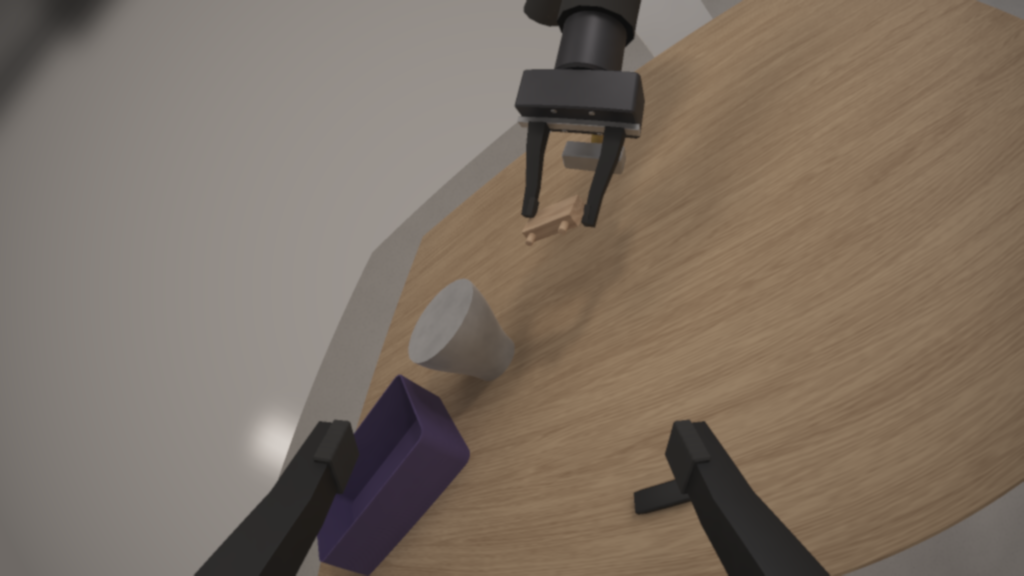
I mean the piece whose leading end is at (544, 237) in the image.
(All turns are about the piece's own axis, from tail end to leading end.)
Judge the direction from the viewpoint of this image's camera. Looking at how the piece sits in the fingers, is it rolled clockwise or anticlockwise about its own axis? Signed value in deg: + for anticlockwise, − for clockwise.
30.2

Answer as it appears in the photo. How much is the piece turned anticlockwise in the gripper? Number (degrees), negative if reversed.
30.2

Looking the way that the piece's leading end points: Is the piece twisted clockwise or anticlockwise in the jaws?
clockwise
